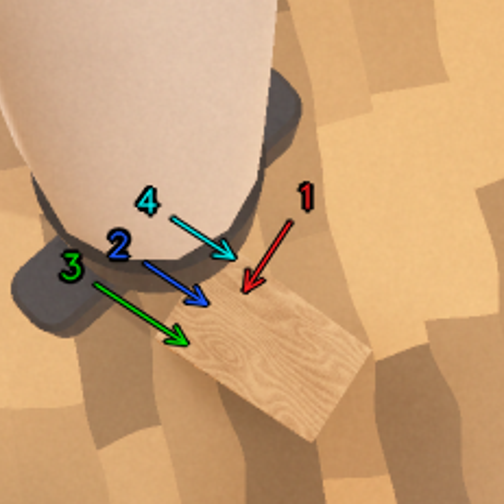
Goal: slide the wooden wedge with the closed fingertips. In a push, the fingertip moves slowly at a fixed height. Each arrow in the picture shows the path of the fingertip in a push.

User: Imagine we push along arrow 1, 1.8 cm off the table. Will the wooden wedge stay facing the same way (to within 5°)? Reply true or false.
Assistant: false
